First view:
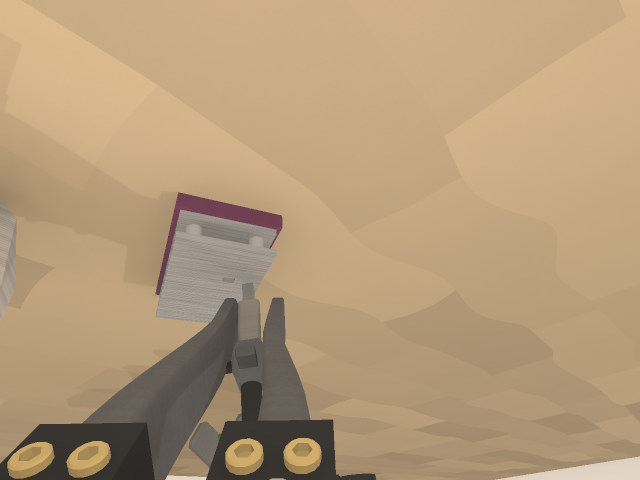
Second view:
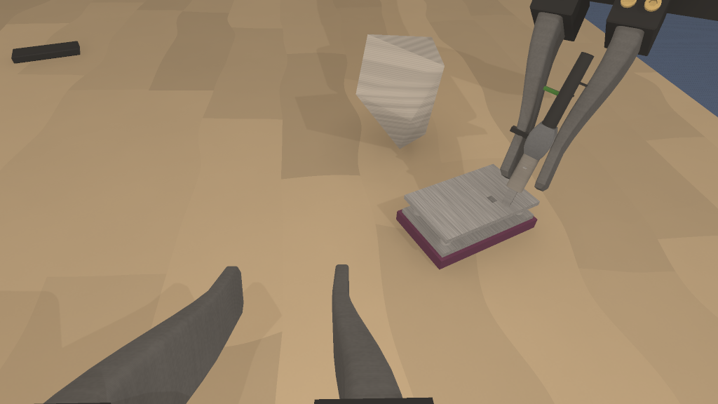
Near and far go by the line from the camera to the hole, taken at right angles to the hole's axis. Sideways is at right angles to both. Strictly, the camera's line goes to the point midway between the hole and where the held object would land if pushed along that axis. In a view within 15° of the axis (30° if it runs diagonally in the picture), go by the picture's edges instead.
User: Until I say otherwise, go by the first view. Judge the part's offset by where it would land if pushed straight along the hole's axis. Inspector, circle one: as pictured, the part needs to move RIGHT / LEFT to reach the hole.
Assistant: Left
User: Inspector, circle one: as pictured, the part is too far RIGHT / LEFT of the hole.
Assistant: Right
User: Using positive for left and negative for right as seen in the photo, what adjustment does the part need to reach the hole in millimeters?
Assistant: +7 mm
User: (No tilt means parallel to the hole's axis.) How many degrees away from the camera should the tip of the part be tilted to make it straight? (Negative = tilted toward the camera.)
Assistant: -14°
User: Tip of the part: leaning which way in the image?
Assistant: Left
